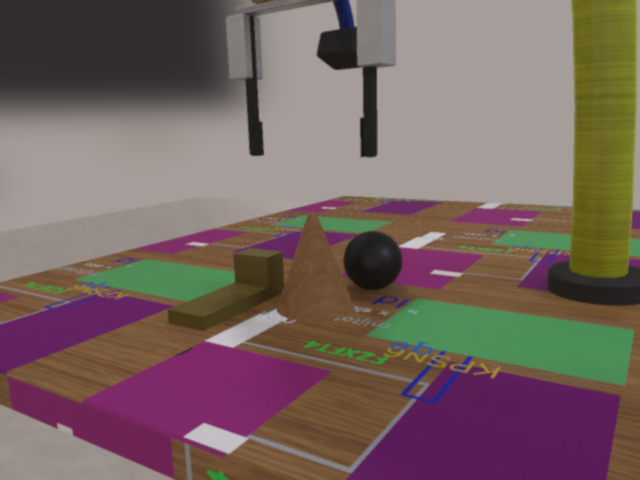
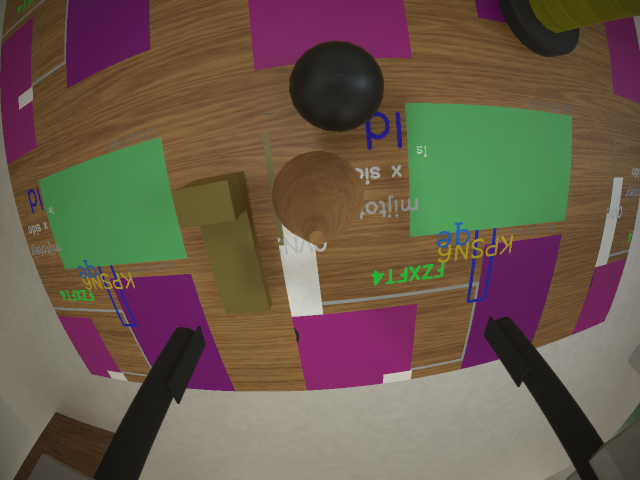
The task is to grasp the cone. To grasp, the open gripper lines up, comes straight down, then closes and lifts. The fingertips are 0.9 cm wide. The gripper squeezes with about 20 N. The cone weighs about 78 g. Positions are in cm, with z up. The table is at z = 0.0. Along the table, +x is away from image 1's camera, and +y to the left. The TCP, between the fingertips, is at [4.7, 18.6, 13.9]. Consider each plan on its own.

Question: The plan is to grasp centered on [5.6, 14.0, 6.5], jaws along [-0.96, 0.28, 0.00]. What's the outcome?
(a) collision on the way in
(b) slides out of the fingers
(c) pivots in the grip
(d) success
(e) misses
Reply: e

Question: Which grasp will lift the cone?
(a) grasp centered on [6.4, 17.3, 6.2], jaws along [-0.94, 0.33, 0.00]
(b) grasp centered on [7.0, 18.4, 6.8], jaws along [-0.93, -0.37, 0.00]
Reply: (b)

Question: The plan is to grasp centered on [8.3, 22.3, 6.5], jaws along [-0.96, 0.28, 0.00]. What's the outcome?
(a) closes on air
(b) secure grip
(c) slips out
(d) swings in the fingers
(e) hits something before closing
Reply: a

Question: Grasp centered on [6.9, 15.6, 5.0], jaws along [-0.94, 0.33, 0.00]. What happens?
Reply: A finger hits the ball on the way in.

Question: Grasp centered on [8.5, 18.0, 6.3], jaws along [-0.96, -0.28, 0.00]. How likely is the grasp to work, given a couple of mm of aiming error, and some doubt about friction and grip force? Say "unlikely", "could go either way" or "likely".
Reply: could go either way
